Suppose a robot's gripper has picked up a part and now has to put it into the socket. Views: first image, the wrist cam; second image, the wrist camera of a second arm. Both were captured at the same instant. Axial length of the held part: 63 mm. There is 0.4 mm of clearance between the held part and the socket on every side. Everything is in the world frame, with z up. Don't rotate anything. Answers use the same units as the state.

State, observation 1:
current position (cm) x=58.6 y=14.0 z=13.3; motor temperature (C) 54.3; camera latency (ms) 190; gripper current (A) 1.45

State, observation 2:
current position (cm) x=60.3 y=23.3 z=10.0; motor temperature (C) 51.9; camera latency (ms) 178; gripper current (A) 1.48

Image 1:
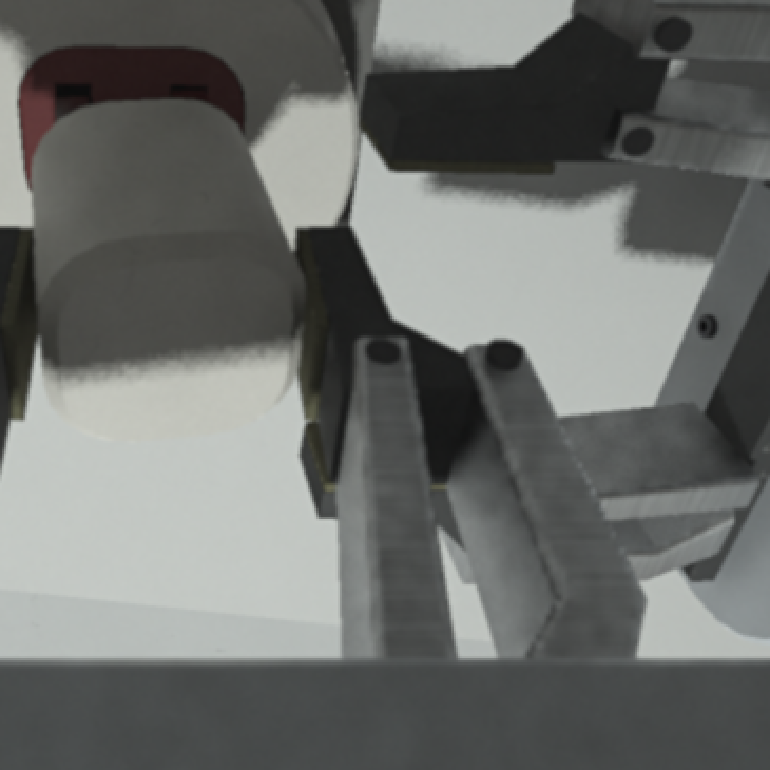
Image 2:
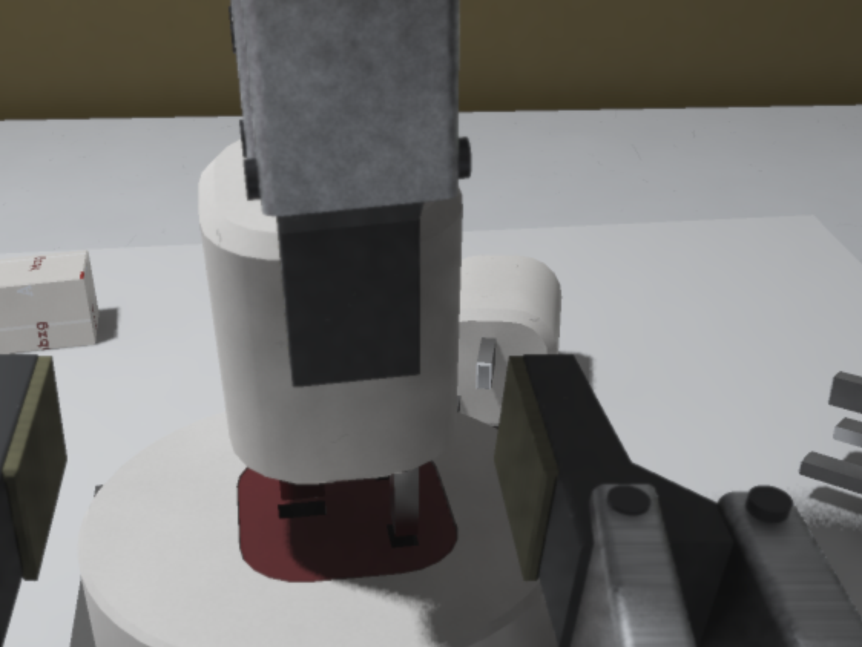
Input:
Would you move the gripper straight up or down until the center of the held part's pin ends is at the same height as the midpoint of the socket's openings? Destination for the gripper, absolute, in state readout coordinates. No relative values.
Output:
x=60.3 y=23.3 z=9.6
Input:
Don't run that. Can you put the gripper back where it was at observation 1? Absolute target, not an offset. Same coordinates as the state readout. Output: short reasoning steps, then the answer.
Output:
Now at x=60.3 y=23.3 z=10.0
Move by x=-1.7 y=-9.3 z=3.3
x: 60.3 - 1.7 = 58.6
y: 23.3 - 9.3 = 14.0
z: 10.0 + 3.3 = 13.3
=> x=58.6 y=14.0 z=13.3
